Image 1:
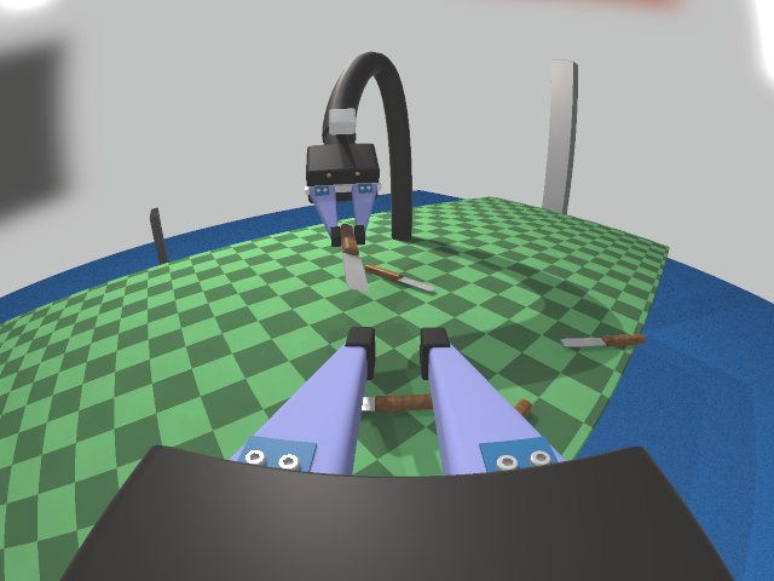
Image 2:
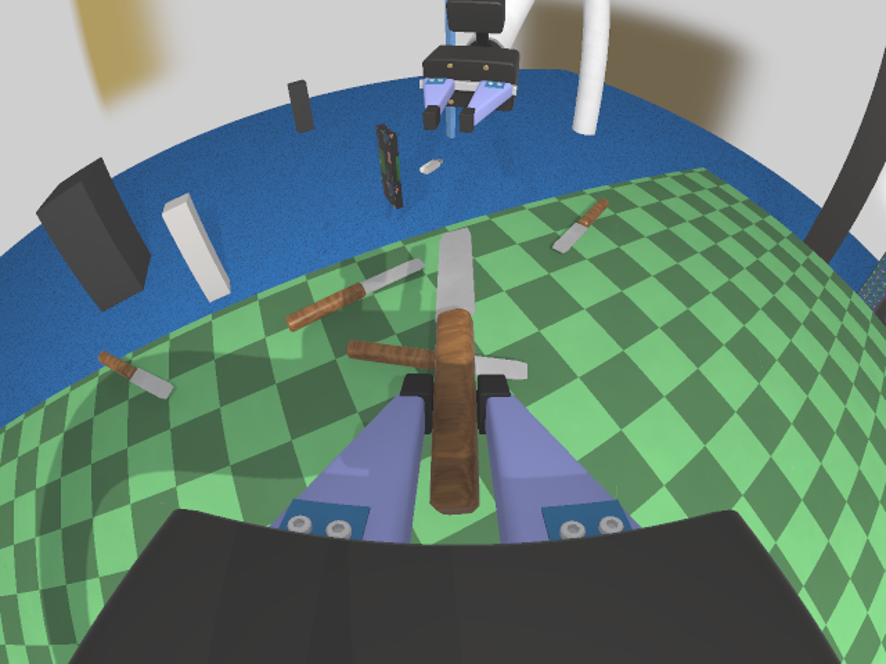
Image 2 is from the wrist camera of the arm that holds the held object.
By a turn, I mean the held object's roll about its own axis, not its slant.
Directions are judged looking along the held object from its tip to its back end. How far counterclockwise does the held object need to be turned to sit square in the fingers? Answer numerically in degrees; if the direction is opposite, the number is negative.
19
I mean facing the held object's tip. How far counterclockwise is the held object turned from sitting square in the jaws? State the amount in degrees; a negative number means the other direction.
-19
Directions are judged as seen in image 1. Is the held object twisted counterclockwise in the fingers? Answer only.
No
